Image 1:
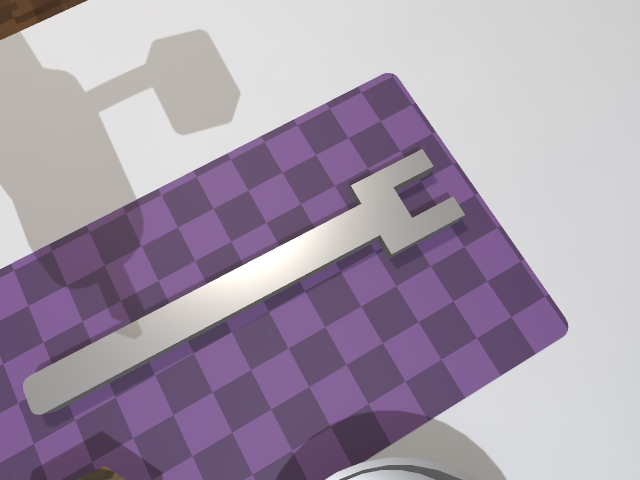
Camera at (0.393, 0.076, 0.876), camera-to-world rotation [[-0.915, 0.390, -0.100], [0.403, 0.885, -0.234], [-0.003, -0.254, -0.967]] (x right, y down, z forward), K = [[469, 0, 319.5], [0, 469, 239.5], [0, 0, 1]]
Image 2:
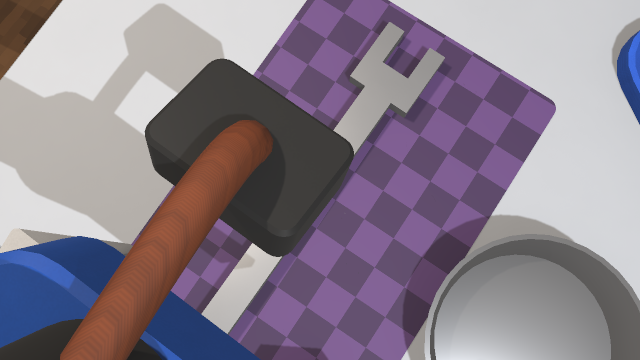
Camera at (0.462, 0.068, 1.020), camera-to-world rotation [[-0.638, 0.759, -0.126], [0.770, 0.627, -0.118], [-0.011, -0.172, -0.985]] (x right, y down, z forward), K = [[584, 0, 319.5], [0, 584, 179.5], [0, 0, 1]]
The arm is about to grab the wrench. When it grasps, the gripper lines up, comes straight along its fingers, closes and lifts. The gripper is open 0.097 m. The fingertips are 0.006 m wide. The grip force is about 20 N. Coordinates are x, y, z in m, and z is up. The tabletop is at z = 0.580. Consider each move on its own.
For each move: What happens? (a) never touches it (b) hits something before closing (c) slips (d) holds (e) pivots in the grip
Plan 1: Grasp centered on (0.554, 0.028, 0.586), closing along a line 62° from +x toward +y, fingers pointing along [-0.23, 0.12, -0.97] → c
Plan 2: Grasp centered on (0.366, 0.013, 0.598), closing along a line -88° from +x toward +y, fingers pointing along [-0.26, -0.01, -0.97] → a
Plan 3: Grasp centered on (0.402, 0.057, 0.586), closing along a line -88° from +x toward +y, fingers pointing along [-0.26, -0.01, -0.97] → b
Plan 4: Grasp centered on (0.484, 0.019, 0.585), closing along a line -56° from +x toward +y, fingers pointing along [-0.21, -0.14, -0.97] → e
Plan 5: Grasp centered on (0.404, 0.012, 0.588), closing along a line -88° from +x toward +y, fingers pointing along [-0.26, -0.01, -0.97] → d
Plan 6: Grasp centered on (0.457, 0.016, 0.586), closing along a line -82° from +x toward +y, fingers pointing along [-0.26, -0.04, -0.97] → e
